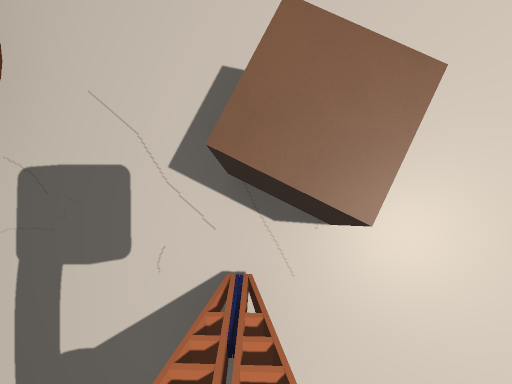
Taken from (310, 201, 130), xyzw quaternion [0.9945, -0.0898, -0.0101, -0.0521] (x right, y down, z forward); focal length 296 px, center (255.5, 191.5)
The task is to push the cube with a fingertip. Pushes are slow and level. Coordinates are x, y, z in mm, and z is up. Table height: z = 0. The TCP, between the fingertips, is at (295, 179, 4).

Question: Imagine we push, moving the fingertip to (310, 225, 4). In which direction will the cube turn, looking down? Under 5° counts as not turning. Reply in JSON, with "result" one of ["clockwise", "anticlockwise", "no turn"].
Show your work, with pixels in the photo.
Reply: The push goes from (240, 280) to (255, 167).
In the photo, it goes mostly up.
The center of mass is at (312, 131). Projected to the push's height, it's at (304, 146).
The push's line passes left of the center of mass.
Pushing up, left of the center of mass, turns it clockwise.
Answer: {"result": "clockwise"}

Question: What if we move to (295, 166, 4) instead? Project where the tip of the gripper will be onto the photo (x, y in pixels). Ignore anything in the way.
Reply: (245, 312)

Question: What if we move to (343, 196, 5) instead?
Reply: (346, 219)

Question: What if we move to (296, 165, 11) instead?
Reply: (246, 319)

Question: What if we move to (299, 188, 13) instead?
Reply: (243, 260)

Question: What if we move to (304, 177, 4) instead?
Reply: (262, 281)
